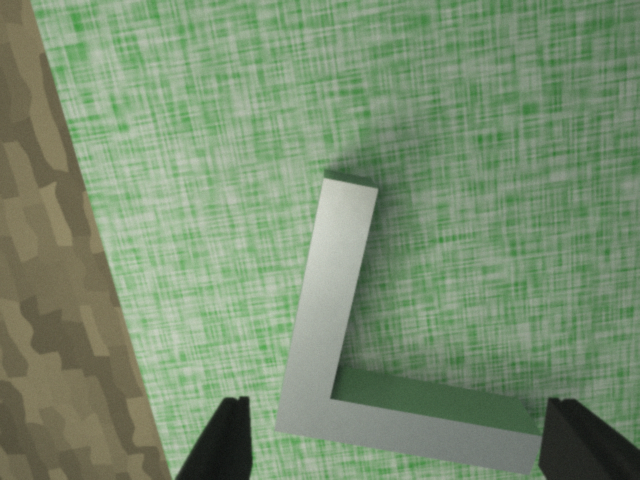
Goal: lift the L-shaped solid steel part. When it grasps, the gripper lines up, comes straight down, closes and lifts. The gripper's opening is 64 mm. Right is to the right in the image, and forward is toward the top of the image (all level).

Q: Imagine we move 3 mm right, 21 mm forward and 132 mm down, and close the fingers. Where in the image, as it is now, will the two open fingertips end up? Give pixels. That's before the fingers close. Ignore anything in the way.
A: (299, 212) and (431, 211)

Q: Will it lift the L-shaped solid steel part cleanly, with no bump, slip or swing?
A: No

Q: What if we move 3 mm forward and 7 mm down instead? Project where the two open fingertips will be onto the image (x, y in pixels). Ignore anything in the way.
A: (255, 398) and (530, 399)

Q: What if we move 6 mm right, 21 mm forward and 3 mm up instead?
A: (274, 350) and (591, 351)

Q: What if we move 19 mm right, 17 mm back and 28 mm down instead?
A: (332, 416) and (555, 417)

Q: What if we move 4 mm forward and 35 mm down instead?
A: (269, 339) and (489, 339)

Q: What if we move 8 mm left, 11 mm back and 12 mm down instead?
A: (231, 433) and (483, 434)

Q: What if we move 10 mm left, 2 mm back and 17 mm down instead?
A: (224, 393) and (472, 394)

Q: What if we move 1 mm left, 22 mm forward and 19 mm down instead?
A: (257, 304) and (515, 304)
